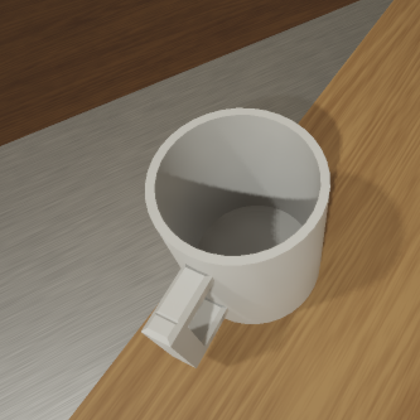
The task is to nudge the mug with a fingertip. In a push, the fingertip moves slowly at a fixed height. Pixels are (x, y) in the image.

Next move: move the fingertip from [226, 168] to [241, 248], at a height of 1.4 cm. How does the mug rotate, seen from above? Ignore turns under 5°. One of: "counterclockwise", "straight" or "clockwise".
straight
